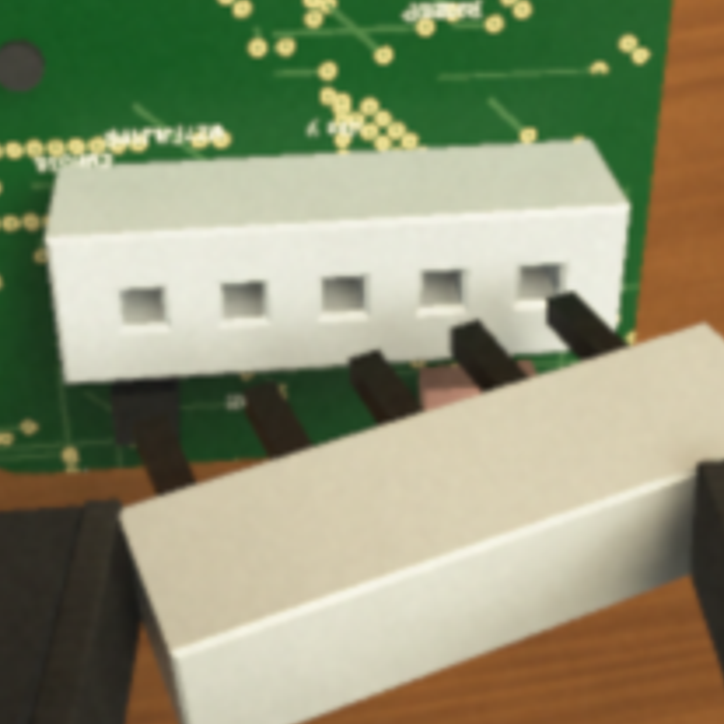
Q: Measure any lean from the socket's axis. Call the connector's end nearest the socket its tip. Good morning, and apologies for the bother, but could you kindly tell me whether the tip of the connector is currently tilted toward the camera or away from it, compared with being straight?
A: Toward
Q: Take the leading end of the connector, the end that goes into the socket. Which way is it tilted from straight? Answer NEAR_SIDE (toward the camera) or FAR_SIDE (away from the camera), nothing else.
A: NEAR_SIDE
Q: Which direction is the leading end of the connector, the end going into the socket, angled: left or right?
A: left
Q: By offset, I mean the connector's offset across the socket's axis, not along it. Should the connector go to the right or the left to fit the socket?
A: It should go to the left.
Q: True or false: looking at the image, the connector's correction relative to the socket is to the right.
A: False
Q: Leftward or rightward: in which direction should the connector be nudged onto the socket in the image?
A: Leftward
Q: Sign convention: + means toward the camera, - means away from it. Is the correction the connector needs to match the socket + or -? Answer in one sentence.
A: The correction is -.
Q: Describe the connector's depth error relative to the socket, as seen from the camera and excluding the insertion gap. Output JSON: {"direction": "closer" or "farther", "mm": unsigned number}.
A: {"direction": "closer", "mm": 1.1}
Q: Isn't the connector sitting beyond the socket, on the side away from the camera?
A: No
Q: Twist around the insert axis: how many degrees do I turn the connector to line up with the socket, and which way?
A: 4°, clockwise
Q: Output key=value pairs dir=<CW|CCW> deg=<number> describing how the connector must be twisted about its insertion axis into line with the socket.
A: dir=CW deg=4
